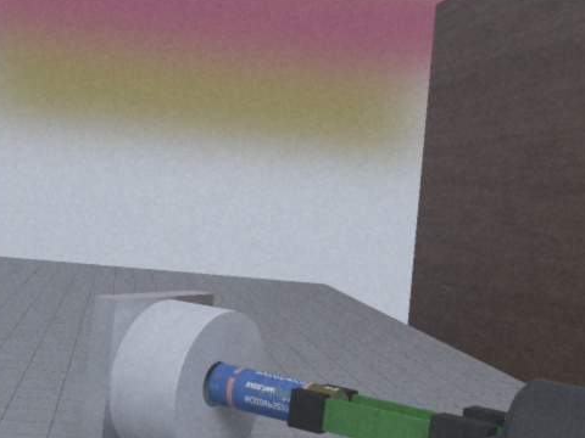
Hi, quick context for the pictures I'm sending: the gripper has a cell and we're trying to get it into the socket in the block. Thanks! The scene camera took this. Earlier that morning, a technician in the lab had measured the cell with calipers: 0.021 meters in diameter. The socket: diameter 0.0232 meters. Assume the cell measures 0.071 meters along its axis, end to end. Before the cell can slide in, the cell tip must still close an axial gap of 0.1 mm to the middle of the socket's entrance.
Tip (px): (219, 383)
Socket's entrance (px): (216, 384)
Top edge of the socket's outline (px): (221, 361)
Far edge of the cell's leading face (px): (230, 386)
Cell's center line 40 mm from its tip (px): (285, 398)
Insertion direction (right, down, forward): [-0.84, -0.05, 0.55]
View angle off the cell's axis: 57 degrees
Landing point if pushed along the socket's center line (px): (219, 383)
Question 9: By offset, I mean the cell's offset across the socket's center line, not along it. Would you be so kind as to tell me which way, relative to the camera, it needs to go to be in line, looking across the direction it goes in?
Toward the camera
